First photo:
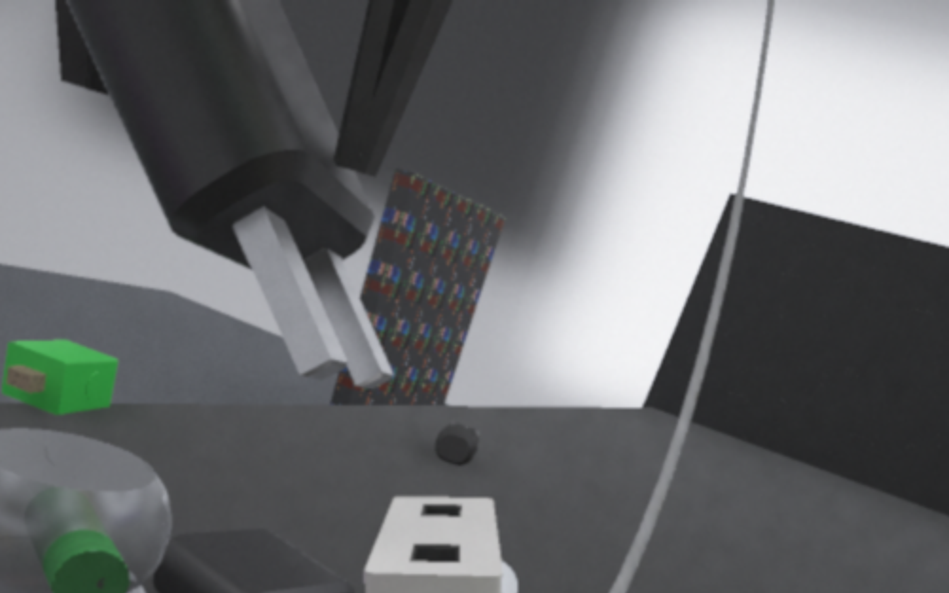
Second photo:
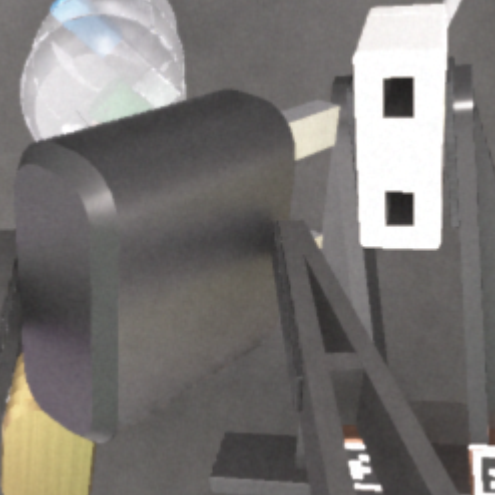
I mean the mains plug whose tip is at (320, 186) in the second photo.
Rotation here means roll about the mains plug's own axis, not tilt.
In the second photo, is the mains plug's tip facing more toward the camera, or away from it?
away

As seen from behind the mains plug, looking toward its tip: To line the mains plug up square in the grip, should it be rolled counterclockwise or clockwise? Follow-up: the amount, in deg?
counterclockwise, 6°
